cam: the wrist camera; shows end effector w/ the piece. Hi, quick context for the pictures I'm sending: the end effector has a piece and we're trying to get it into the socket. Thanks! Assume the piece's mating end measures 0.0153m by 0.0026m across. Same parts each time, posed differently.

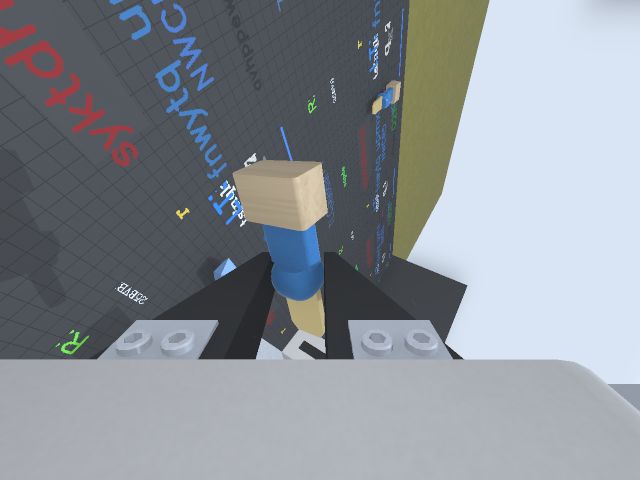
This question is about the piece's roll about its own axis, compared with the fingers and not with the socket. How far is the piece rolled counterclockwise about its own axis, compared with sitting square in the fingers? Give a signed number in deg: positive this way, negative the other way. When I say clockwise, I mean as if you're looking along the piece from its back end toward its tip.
-32

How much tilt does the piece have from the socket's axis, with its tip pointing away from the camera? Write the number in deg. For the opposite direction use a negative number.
-15

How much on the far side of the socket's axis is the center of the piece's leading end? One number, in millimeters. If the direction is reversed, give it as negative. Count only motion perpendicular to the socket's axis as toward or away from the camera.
-1.3

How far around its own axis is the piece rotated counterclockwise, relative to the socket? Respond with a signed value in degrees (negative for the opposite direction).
+3

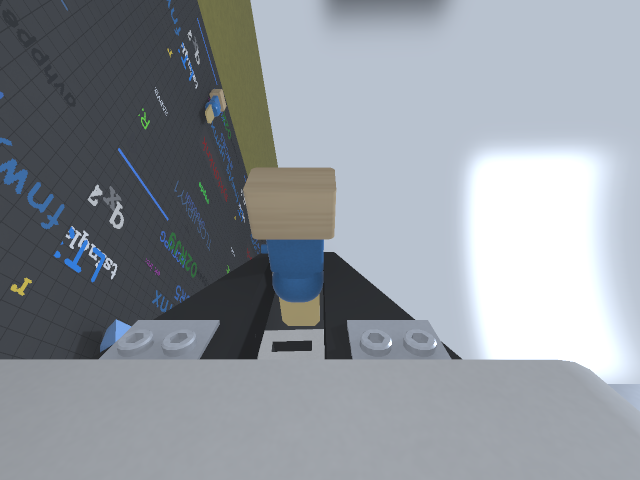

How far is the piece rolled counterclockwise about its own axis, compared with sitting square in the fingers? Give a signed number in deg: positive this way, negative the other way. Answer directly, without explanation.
0

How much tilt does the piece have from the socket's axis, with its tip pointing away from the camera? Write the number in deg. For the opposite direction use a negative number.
-2

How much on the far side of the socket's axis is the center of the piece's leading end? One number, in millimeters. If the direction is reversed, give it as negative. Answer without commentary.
+3.3

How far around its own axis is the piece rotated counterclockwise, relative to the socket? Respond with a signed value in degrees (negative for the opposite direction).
-1

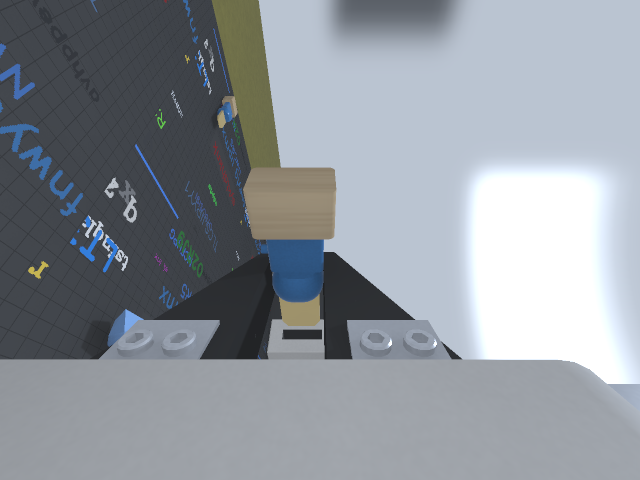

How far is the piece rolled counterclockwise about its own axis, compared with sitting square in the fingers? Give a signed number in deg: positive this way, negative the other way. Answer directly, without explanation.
0

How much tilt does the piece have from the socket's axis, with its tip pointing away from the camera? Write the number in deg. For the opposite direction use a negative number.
0

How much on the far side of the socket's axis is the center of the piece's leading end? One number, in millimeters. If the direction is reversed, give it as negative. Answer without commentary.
0.0

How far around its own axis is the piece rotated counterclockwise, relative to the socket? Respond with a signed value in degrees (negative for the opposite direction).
0

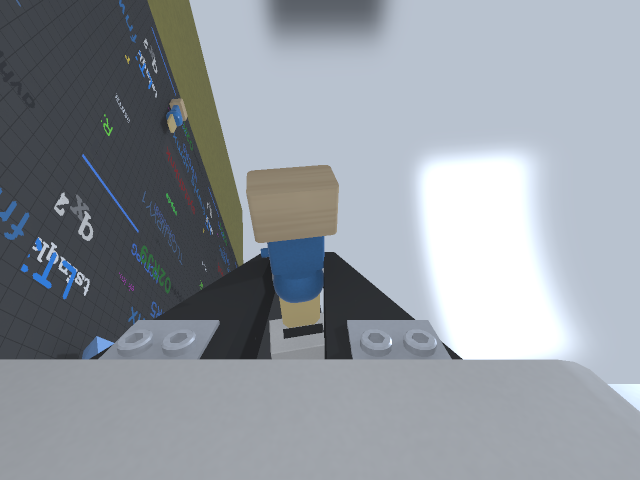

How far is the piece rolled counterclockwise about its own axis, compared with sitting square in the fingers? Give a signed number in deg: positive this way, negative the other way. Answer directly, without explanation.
+10

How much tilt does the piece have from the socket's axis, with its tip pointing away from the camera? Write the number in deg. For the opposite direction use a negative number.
0

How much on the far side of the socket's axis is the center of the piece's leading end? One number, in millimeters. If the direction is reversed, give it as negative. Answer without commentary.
+0.2

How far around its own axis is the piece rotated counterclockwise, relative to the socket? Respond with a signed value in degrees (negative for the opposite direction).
0

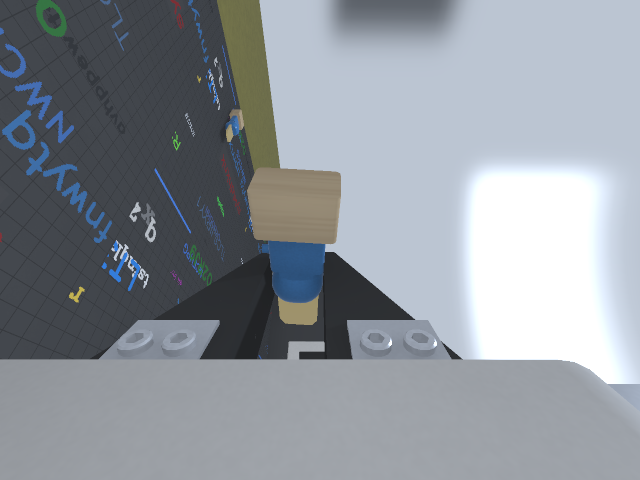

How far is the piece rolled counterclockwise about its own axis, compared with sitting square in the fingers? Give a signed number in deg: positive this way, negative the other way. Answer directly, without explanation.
-3

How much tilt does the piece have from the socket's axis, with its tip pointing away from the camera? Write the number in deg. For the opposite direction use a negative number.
+1

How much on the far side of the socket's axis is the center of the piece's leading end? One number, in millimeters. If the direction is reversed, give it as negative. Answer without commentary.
-0.2

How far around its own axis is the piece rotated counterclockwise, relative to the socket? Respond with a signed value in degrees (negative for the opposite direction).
-3

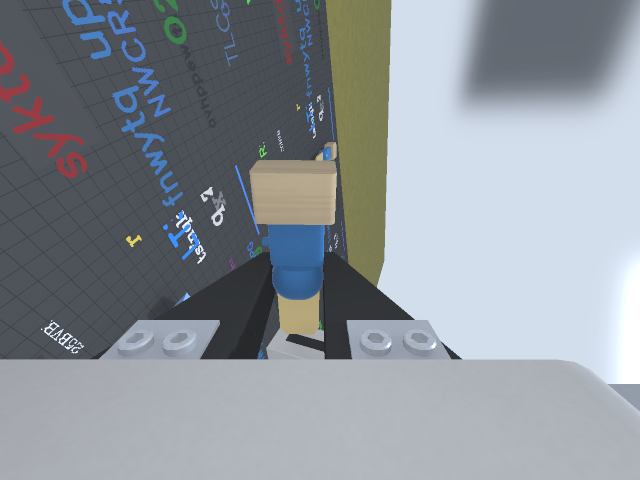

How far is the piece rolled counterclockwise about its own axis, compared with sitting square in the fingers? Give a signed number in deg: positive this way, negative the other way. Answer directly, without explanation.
0

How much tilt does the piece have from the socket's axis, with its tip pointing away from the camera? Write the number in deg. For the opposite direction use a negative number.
+1

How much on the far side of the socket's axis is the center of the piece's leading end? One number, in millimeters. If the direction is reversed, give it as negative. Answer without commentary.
+1.4

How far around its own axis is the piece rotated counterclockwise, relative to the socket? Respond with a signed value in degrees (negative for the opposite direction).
+21

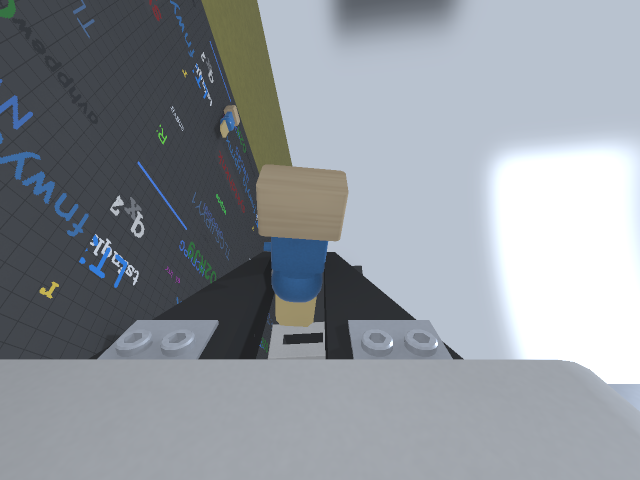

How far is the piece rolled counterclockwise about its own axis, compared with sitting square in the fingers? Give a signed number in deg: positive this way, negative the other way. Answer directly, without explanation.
0

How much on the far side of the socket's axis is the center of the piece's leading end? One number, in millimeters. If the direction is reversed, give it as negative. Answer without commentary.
+2.9

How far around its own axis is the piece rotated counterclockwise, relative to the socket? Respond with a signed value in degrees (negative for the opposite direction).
0

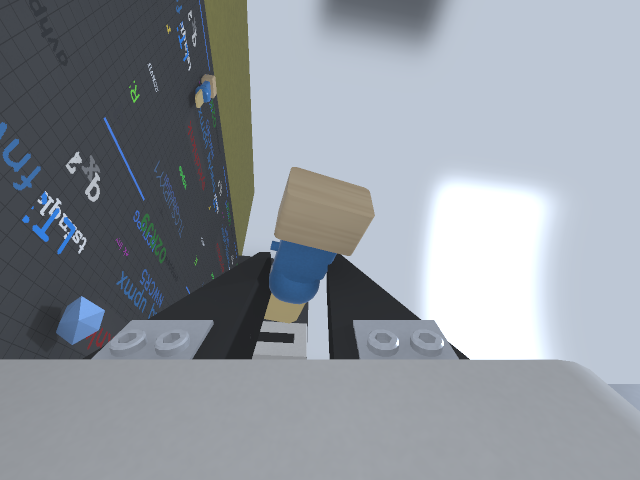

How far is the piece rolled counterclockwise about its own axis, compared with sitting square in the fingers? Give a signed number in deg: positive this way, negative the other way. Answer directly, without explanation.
-1

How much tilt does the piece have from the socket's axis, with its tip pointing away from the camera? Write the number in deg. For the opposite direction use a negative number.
+2

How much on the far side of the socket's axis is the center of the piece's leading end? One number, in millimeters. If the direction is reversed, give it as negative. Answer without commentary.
+1.8

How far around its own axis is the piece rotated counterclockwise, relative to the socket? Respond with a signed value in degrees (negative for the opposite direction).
-2
